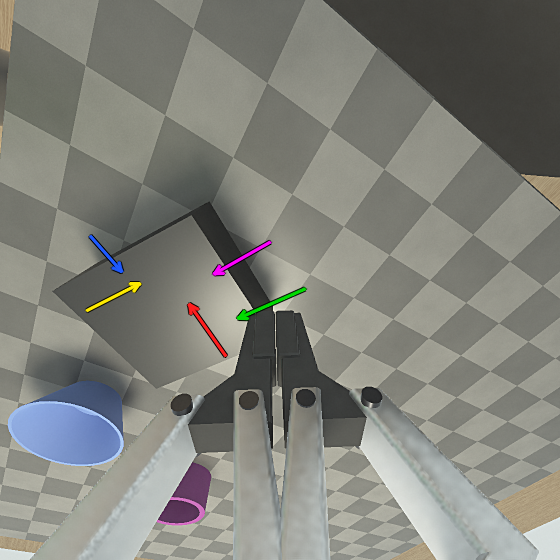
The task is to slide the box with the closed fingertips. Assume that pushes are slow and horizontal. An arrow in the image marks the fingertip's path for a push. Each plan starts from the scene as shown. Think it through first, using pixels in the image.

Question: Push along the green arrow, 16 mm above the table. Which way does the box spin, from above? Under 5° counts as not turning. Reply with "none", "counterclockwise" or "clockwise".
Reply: Center of mass: (181, 299)
Path: (304, 289) to (238, 318)
Looking along the push, its line passes 51 mm left of the center of mass.
Pushing on the left turns it clockwise.
Answer: clockwise

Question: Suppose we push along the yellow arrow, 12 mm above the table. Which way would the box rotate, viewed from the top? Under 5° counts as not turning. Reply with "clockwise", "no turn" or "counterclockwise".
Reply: Center of mass: (181, 299)
Path: (87, 310) to (139, 283)
Looking along the push, its line passes 28 mm left of the center of mass.
Pushing on the left turns it clockwise.
Answer: clockwise
